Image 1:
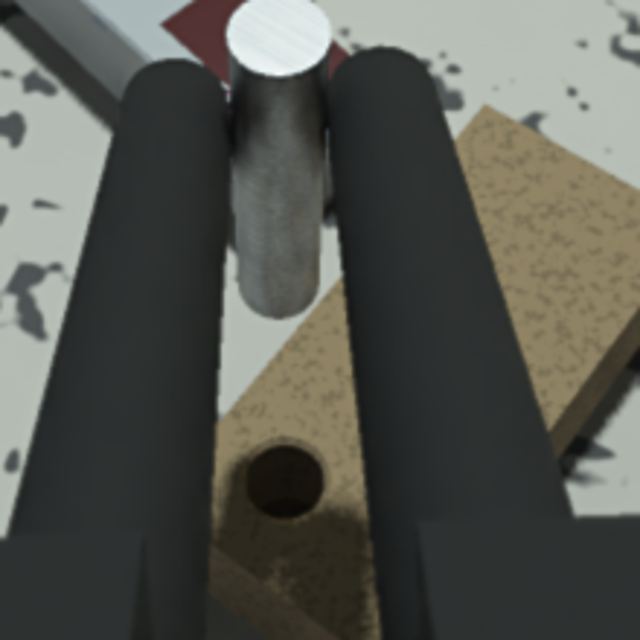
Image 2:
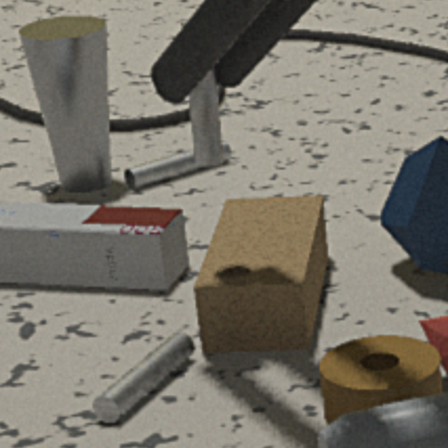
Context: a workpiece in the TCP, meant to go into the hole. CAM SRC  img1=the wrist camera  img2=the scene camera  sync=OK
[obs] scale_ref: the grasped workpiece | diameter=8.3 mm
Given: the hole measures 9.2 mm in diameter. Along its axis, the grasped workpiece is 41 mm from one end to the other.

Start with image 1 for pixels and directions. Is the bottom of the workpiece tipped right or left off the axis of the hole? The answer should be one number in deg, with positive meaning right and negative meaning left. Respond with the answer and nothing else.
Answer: -1

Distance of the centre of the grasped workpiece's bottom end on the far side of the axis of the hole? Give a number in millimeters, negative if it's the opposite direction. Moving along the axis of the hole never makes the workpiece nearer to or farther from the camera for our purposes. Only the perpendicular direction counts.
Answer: +8.4

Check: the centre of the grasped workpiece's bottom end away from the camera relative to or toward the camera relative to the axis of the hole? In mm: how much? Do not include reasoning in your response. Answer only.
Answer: Away, 8.4 mm

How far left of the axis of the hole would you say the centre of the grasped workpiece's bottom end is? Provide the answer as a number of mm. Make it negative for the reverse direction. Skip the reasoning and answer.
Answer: -0.5
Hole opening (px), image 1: (284, 479)
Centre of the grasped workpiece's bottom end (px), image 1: (278, 283)
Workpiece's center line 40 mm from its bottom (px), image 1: (278, 43)
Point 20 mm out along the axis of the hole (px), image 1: (280, 406)
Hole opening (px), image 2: (235, 270)
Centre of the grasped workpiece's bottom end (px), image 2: (209, 161)
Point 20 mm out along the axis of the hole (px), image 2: (227, 206)
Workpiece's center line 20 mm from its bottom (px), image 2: (203, 94)
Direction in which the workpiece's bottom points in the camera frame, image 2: [0.02, 0.90, 0.44]
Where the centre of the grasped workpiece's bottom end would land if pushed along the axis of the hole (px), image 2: (221, 261)
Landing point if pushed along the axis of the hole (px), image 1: (285, 412)

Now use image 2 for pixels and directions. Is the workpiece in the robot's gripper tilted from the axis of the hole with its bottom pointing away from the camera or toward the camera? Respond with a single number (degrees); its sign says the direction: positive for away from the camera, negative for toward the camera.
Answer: -1

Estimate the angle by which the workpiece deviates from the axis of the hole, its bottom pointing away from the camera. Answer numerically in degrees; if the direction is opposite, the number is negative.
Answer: -1
